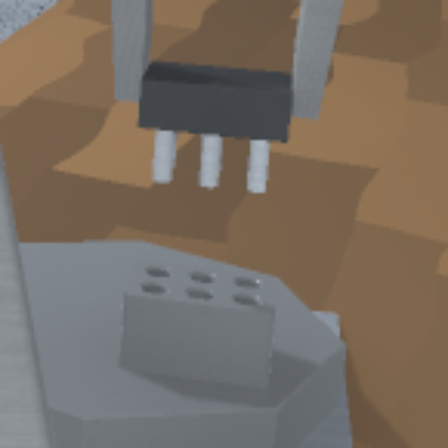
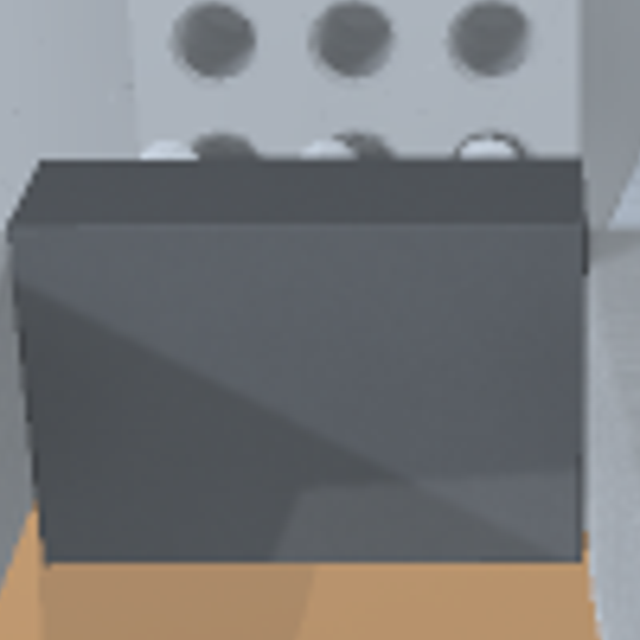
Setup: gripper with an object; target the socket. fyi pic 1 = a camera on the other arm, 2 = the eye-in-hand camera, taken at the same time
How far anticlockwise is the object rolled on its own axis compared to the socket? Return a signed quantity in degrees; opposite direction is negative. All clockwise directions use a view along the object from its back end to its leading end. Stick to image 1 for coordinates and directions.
0
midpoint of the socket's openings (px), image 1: [201, 284]
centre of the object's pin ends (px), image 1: [209, 178]
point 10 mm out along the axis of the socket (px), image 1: [204, 249]
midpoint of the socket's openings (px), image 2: [357, 109]
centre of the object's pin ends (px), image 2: [331, 242]
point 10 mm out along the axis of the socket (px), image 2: [350, 149]
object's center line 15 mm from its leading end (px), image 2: [317, 324]
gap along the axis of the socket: 29.5 mm
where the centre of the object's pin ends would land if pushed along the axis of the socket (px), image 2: [353, 111]
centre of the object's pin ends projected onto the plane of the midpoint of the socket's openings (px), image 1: [200, 285]
